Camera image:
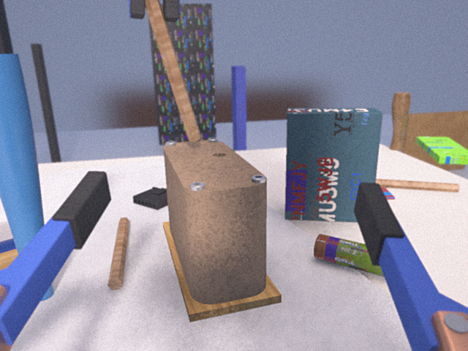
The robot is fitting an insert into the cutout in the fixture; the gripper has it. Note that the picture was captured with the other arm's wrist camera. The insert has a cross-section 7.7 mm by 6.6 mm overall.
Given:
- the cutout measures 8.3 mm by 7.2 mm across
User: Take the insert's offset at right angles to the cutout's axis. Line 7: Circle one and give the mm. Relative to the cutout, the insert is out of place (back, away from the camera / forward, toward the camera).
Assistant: Back, away from the camera, 11.0 mm
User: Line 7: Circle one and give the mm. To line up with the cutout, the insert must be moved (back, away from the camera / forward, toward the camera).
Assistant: Forward, toward the camera, 11.0 mm
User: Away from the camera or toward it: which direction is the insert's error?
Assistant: Away from the camera.
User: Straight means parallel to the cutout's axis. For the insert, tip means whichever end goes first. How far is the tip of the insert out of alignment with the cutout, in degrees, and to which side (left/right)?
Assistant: 13 degrees, right
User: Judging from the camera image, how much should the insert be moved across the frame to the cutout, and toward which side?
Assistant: 13.6 mm toward the right
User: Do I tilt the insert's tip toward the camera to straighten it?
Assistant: Yes.
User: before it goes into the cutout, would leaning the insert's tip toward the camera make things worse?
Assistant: no
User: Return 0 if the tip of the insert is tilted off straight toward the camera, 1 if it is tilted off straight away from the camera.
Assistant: 1
